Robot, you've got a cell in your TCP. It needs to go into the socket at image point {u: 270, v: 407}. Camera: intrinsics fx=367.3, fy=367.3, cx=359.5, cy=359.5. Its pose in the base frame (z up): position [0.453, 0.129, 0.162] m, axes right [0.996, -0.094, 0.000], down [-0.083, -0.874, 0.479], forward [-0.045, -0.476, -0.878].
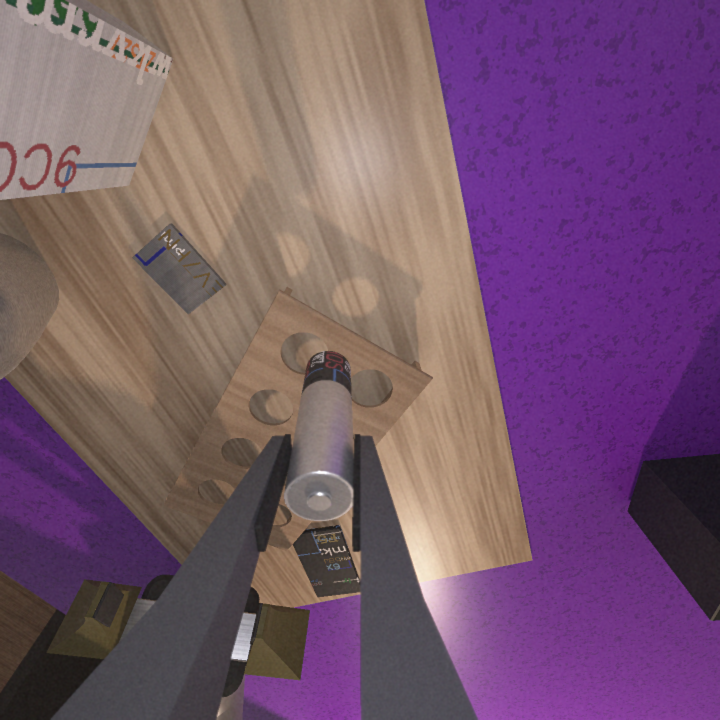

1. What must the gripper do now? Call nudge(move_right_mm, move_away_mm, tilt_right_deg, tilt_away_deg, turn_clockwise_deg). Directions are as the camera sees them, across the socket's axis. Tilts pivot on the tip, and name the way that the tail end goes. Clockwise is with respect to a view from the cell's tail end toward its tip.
nudge(-20.0, 35.8, -2, 0, 0)

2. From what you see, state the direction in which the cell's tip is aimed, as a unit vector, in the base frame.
[-0.04, 0.01, -1.00]

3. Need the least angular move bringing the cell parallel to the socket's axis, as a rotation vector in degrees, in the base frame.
[-1, -2, 0]

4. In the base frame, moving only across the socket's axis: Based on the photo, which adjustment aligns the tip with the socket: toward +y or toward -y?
-y

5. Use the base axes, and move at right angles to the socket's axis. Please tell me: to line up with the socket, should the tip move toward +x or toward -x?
-x
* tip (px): [328, 370]
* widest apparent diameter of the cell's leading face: 44 px
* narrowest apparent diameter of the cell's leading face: 38 px
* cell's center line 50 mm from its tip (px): [322, 456]
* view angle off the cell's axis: 31 degrees
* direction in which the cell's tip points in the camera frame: [-0.04, -0.48, 0.87]
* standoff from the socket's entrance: 13 mm
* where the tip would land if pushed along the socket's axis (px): [330, 355]
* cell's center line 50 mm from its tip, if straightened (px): [315, 456]
